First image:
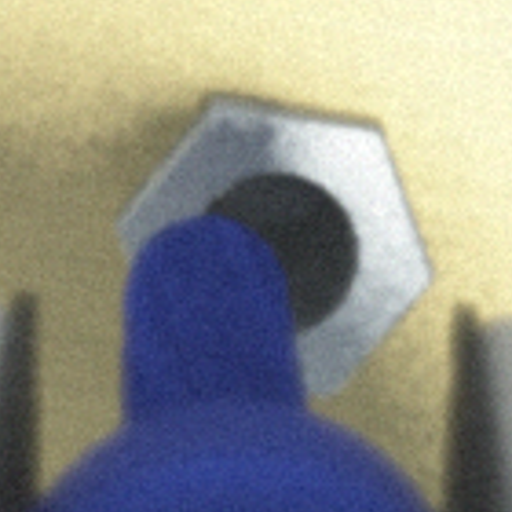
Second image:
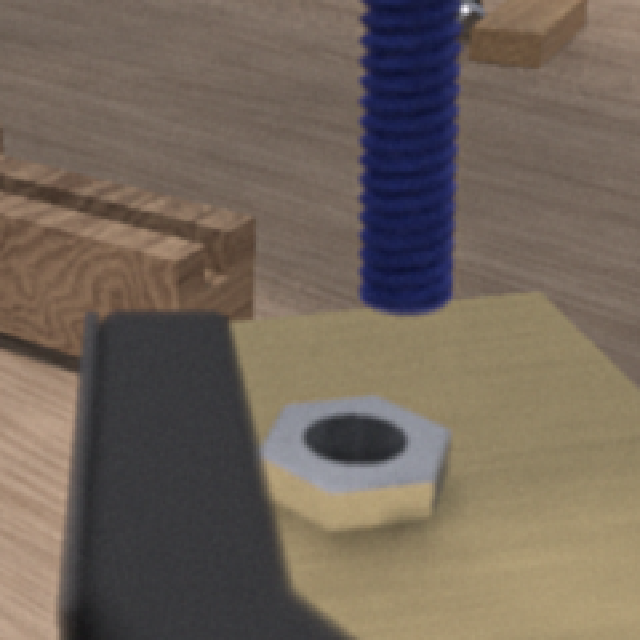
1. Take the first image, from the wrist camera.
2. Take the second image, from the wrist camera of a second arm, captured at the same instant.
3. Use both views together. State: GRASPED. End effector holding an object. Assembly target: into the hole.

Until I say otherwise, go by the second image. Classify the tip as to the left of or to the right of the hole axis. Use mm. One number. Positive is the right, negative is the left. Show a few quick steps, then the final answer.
Tip at (405, 297), hole at (355, 439)
Gap along the axis ≈ 13.2 mm
Pushed straight in, it lands at (396, 435)
Its miss has a component of 40.8 px to the right
Scale that way ≈ 11.61 px/mm
Offset = 40.8 / 11.61 = 3.5 mm
Answer: 3.5
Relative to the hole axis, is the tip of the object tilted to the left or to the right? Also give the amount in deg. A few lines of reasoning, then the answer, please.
Tip at (405, 297)
20 mm back along its center line: (410, 60)
If it were straight, that would be at (421, 60)
The difference has a component of 11.4 px to the left
At about 13.15 px/mm, that's 11.4 / 13.15 = 0.9 mm
Its back end leans asin(0.9 / 20) = 3° that way, so its tip points to the right
Answer: 3° right
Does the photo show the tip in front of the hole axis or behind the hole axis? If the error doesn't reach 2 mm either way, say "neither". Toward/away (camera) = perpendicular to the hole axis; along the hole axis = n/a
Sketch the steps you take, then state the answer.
Tip at (405, 297), hole at (355, 439)
Gap along the axis ≈ 13.2 mm
Pushed straight in, it lands at (396, 435)
Its miss has a component of 6.2 px away from the viewer
Scale that way ≈ 5.66 px/mm
Offset = 6.2 / 5.66 = 1.1 mm
Answer: neither
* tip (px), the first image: (203, 291)
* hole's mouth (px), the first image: (275, 254)
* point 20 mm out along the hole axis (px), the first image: (277, 337)
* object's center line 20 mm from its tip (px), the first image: (213, 397)
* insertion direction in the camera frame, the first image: [0.03, -0.28, 0.96]
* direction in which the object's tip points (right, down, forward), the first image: [-0.01, -0.30, 0.95]
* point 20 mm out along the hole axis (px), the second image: (366, 223)
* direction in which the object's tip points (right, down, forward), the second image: [0.06, 0.88, 0.47]
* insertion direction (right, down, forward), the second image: [0.01, 0.88, 0.47]
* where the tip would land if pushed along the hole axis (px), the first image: (208, 240)
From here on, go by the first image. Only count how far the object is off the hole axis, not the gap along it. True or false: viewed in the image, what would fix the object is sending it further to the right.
True
